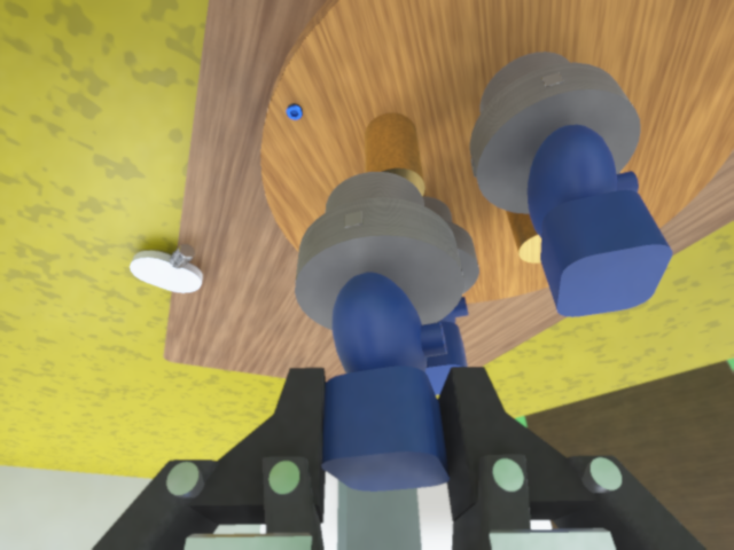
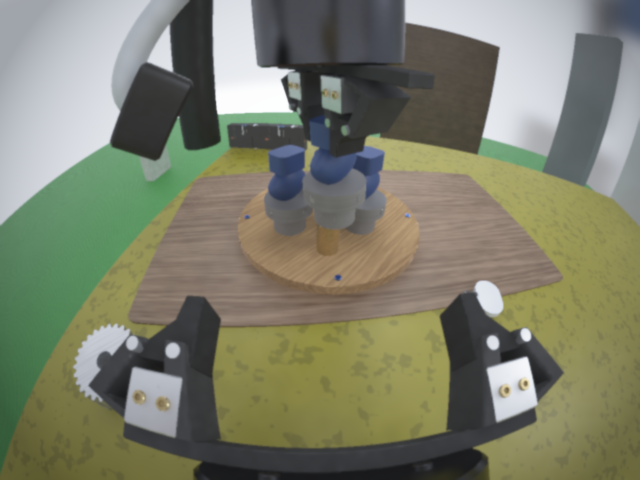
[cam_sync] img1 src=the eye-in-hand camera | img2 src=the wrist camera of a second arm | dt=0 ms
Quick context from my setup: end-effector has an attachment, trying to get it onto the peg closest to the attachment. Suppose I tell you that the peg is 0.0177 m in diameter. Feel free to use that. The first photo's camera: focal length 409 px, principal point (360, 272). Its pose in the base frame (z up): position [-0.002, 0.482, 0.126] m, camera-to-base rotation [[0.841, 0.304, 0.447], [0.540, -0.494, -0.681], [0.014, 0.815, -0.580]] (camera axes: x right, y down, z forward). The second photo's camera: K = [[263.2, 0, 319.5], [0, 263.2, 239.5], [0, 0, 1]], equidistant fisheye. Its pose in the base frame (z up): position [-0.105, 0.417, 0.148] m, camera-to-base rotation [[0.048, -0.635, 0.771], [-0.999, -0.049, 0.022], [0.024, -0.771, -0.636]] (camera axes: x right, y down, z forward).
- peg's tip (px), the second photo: (328, 221)

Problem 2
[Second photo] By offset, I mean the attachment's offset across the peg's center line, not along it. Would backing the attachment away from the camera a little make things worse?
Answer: No
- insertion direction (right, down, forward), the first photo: [-0.01, -0.81, 0.58]
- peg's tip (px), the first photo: (395, 191)
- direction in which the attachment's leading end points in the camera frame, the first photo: [-0.01, -0.77, 0.64]

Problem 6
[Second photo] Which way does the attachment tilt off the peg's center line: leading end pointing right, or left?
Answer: right

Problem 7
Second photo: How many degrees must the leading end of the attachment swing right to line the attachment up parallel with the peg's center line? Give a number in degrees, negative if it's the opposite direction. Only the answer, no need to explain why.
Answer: -3
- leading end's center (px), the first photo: (374, 211)
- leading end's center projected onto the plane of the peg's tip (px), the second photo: (334, 226)
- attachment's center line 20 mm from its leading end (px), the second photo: (334, 192)
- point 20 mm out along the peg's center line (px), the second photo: (330, 198)
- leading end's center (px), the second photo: (334, 216)
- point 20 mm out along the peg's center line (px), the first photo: (399, 242)

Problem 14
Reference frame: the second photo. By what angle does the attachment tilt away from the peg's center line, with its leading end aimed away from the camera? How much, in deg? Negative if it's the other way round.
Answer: 2

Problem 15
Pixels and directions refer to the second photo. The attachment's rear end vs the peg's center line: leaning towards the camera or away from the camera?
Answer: towards
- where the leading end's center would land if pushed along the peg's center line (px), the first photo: (373, 192)
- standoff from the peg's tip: 8.0 mm
